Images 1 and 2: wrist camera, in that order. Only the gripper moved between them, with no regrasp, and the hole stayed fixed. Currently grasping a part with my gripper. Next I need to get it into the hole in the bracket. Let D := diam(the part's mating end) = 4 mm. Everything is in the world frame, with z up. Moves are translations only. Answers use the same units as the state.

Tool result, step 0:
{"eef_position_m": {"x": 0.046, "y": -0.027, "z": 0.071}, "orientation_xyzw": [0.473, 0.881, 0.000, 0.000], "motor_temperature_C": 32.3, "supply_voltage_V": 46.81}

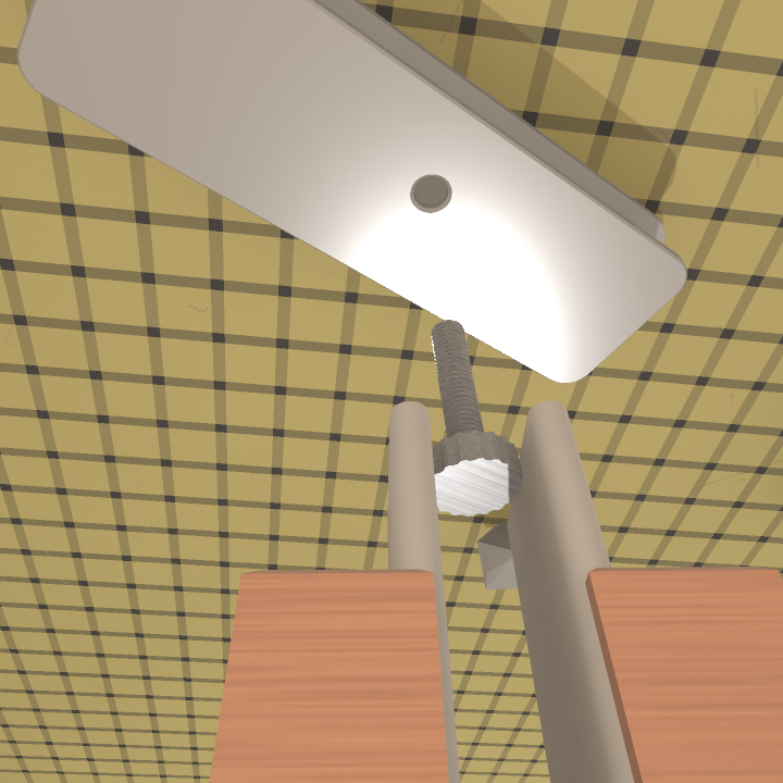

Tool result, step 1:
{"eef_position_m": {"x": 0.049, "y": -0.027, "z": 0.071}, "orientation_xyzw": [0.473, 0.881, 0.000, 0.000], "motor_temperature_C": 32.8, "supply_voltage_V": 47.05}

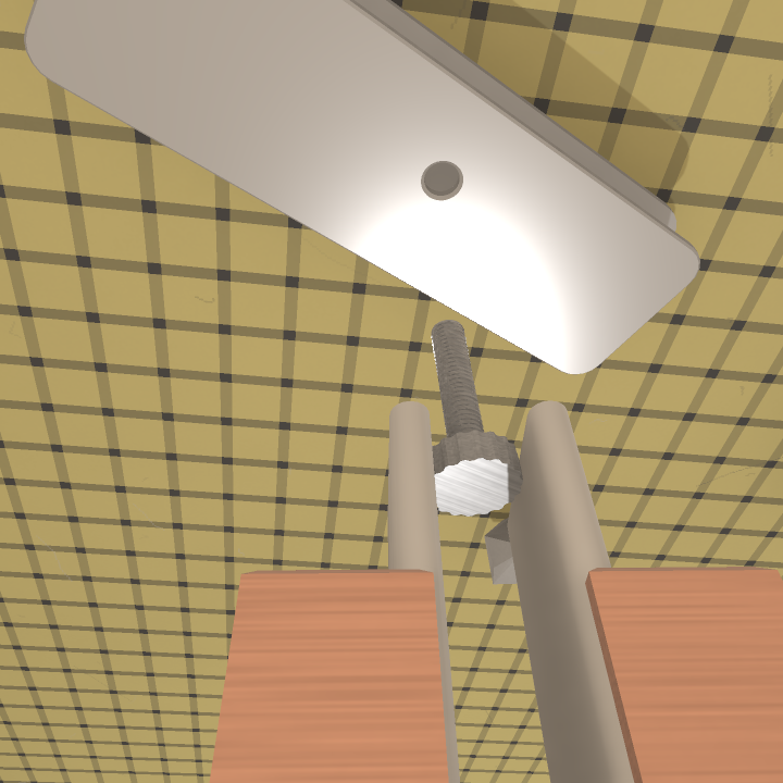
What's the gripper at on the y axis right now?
-0.027 m
